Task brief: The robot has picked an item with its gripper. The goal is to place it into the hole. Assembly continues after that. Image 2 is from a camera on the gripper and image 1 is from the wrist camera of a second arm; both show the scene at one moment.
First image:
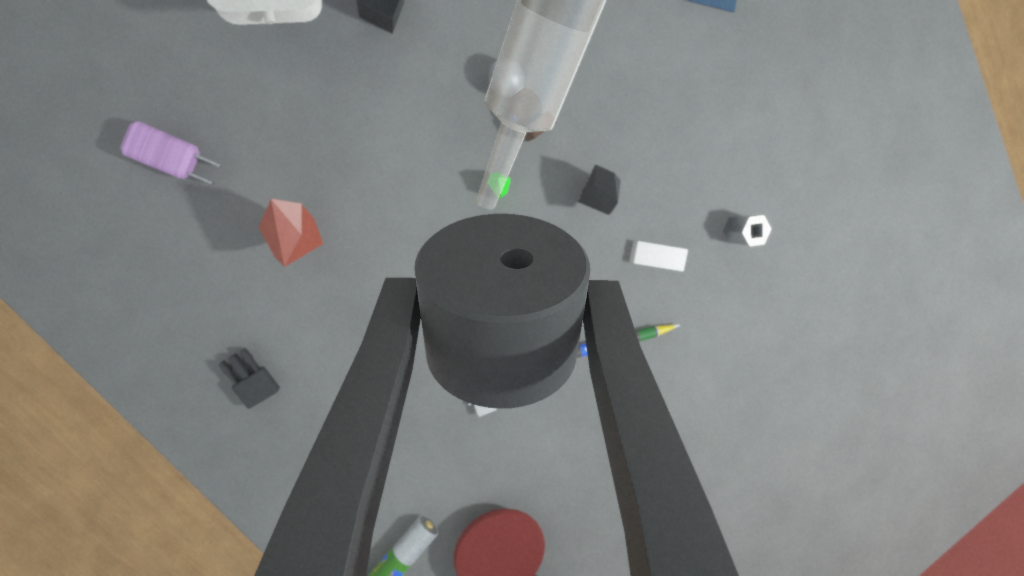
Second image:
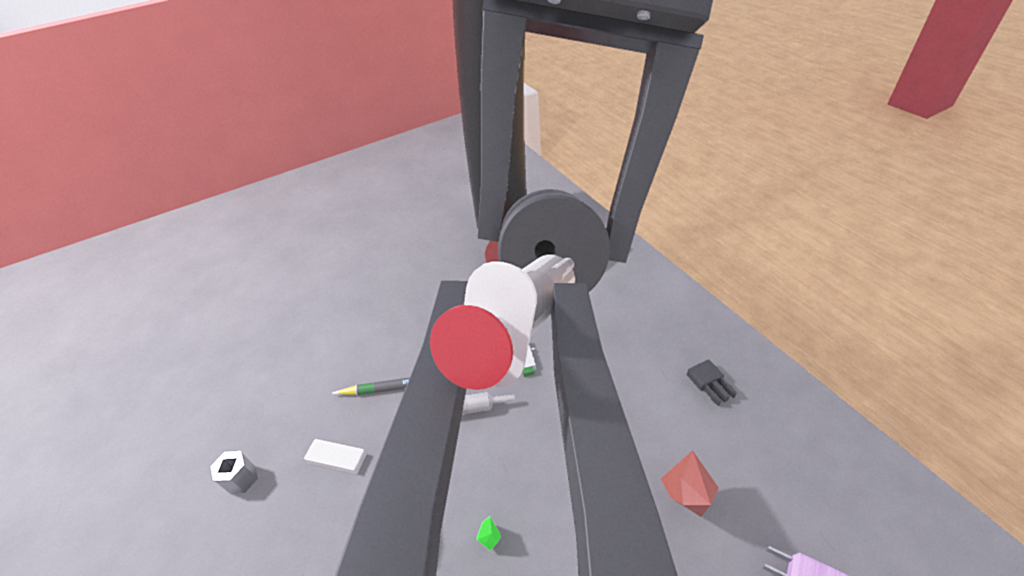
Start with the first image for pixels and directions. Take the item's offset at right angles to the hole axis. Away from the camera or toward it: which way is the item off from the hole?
away

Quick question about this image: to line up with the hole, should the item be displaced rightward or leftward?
It should be displaced rightward.

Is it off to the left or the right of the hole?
left

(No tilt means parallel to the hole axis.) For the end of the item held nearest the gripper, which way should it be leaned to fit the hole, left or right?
left

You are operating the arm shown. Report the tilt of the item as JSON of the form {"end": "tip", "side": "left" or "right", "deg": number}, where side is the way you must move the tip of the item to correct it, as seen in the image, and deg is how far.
{"end": "tip", "side": "right", "deg": 19}

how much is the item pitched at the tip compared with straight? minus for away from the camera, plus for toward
+3°

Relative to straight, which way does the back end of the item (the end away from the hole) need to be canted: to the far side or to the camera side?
Camera side

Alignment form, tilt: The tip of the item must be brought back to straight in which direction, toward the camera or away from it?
The tip must be brought back 3° away from the camera.
